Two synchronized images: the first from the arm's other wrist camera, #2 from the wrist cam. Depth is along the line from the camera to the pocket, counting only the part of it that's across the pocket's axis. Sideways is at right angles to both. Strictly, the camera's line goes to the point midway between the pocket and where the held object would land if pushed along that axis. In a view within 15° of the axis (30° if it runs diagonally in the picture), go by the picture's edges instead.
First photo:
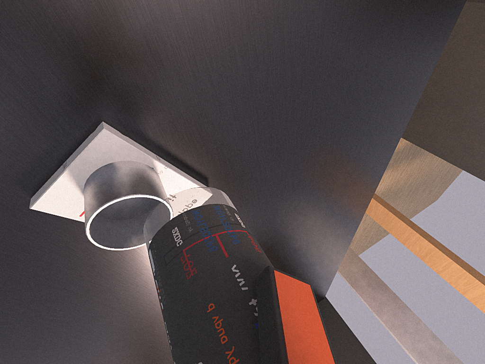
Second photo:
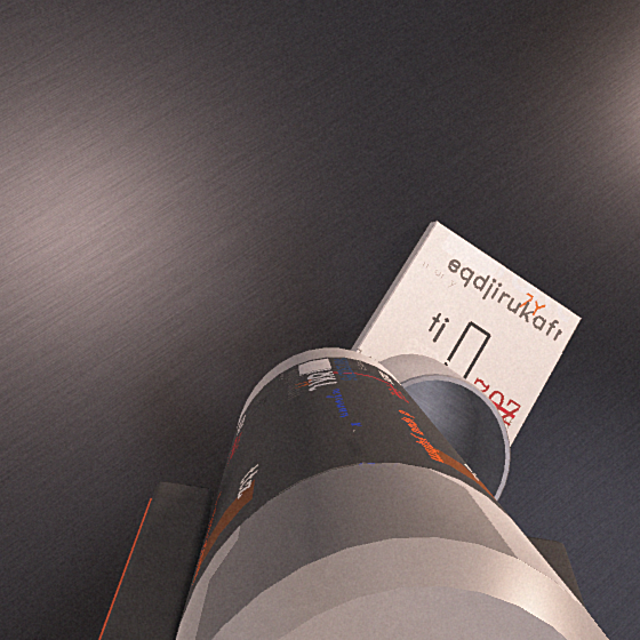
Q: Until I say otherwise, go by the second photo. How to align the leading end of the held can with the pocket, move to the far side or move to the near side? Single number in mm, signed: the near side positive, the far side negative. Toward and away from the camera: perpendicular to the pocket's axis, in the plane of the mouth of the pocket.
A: -27

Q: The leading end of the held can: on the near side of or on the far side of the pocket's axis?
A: Near side

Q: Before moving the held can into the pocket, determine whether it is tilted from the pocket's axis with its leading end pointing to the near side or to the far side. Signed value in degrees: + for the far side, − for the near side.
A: -1
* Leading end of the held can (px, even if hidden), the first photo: (189,217)
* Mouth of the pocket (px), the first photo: (133,224)
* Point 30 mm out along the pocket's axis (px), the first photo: (145,276)
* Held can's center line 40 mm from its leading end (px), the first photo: (232,315)
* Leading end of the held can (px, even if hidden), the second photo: (327,436)
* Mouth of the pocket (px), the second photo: (434,456)
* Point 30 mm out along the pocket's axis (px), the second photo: (475,513)
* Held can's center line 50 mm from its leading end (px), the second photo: (360,599)
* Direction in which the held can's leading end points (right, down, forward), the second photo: [-0.13, 0.09, 0.99]
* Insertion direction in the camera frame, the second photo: [-0.13, 0.10, 0.99]
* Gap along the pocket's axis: 26 mm
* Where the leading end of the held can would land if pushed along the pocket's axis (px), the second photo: (319,401)
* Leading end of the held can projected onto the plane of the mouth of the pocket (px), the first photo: (171,178)
